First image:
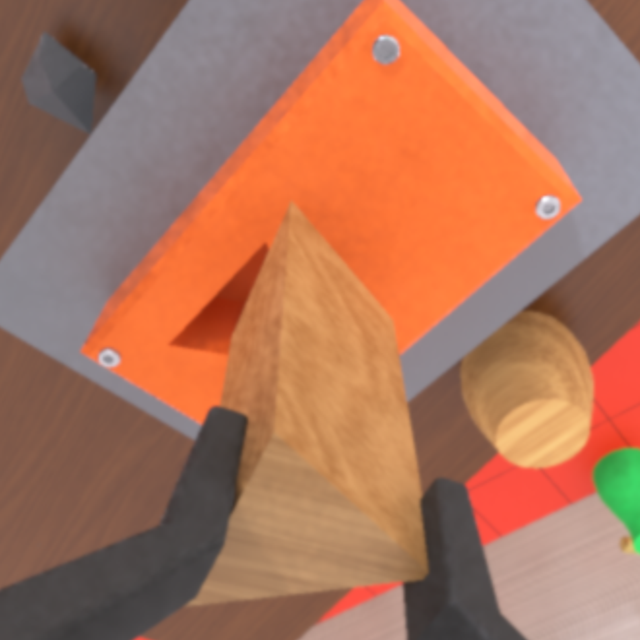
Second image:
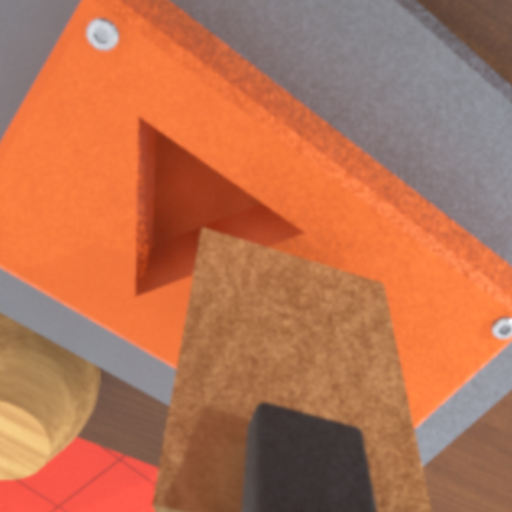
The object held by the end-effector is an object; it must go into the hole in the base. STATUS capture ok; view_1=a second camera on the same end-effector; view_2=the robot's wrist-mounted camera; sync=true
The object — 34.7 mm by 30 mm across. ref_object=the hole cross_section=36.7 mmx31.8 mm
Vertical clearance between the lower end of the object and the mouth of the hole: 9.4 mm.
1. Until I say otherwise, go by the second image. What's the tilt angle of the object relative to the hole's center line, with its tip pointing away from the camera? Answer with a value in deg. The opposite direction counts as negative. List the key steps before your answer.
If it were straight, the object would be seen about 31° from end-on
It's seen about 33° from end-on
Its tail end leans 33 - 31 = 2° farther from the camera, so its tip points closer to the camera
Final answer: -2

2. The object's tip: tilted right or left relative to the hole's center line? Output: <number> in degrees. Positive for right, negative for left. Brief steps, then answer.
Tip at (277, 300)
20 mm back along its center line: (277, 366)
If it were straight, that would be at (275, 361)
The difference has a component of 2.1 px right
At about 6.06 px/mm, that's 2.1 / 6.06 = 0.3 mm
Its tail end leans asin(0.3 / 20) = 1° that way, so its tip points left
Final answer: -1

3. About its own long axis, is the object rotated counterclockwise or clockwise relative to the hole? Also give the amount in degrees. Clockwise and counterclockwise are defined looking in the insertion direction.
18° counterclockwise

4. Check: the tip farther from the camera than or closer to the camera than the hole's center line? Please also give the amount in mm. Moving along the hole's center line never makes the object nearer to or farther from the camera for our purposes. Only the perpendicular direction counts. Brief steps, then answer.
The second image: tip at (277, 300), hole at (193, 219)
The first image: tip at (305, 289), hole at (252, 322)
Let g be the gap along the axis, d the offset away from the second image's camera, and s the offset to the right in the second image
s ≈ 17.4 mm
In the second image it looks 10.2 mm out along the axis: 0.43 g + 0.89 d - 0.13 s = 10.2
In the first image it looks -8.8 mm out along the axis: 0.58 g - 0.01 d - 0.81 s = -8.8
Solving: g = 9.3 mm, d = 9.5 mm
Final answer: 9.5 mm farther

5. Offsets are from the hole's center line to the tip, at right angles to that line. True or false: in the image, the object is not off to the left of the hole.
True

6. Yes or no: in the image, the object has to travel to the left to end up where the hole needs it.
Yes

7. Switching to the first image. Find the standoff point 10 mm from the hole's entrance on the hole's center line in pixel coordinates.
(247, 348)

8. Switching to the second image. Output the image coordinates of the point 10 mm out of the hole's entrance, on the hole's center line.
(187, 243)

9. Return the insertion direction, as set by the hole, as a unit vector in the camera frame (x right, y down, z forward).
[-0.02, -0.55, 0.83]

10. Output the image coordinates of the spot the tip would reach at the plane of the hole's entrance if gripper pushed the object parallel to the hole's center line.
(278, 275)

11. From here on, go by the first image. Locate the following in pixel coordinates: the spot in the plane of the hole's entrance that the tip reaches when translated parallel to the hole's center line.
(308, 266)
